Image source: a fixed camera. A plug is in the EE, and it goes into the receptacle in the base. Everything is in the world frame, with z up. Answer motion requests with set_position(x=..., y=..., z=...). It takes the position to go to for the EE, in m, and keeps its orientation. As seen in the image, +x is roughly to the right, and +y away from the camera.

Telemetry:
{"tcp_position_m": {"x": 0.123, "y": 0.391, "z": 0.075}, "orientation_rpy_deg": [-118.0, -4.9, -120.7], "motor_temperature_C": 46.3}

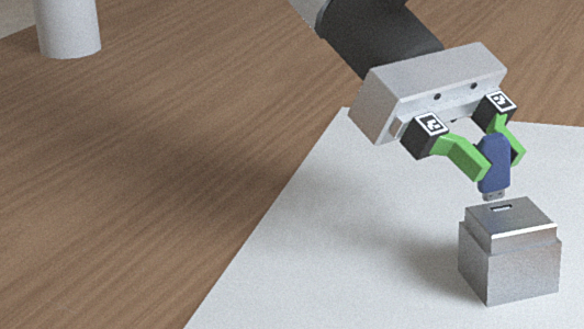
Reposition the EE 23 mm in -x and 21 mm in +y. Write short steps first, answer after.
Now at {"x": 0.123, "y": 0.391, "z": 0.075}
Move by {"x": -0.023, "y": 0.021, "z": 0.000}
x: 0.123 - 0.023 = 0.100
y: 0.391 + 0.021 = 0.412
z: 0.075 + 0.000 = 0.075
Final answer: set_position(x=0.100, y=0.412, z=0.075)
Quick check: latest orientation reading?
[-118.0, -4.9, -120.7]
